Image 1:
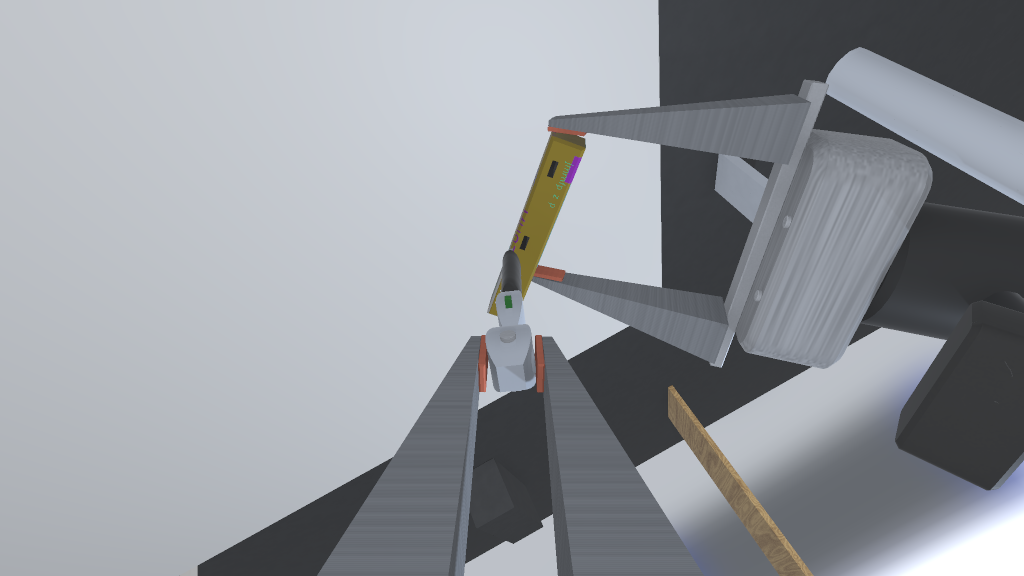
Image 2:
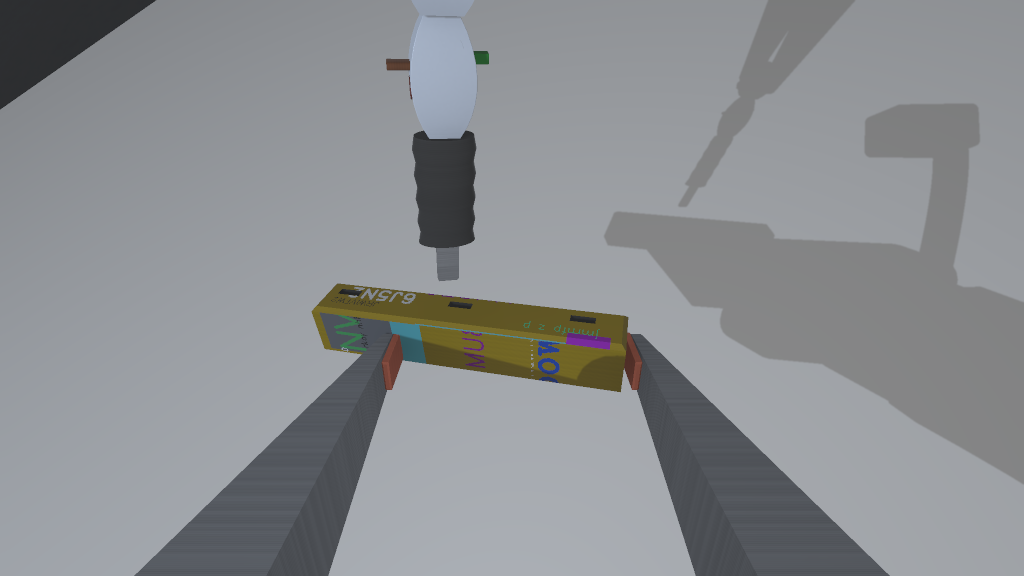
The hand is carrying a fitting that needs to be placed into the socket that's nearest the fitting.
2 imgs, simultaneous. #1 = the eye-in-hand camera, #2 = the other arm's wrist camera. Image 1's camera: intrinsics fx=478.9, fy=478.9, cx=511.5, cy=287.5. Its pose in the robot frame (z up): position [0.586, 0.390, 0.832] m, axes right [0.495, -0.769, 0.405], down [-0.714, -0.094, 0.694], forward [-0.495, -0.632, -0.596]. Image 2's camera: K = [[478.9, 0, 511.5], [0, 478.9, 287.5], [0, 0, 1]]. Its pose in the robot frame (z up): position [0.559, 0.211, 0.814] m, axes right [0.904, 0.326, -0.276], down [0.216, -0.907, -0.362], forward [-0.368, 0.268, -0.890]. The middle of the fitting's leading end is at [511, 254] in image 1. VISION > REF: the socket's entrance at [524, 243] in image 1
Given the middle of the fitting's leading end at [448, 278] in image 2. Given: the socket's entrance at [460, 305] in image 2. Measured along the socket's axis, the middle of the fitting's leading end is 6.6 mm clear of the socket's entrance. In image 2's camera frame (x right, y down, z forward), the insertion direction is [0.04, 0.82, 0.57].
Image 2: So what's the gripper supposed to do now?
Tilt the fitting's back end 5° left and 7° farther from the camera, pivoting on its leading end. Roll it 26° clockwise, as seen from its back end. Shift the fitting 2.7 mm right and 5.8 mm closer to the camera. Then slide it straight in.
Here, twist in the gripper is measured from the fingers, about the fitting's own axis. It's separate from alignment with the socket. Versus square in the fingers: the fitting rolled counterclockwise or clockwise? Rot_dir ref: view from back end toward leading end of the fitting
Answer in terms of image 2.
counterclockwise
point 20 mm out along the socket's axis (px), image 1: [520, 262]
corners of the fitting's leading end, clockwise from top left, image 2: [439, 278], [456, 276], [457, 279], [439, 281]
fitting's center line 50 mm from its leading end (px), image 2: [443, 125]
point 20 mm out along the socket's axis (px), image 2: [453, 250]
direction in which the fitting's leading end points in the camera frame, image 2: [-0.06, 0.75, 0.65]
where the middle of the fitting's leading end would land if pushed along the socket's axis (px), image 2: [450, 295]
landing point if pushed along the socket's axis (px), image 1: [513, 248]
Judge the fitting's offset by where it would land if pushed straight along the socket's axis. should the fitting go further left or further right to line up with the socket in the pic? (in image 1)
further right
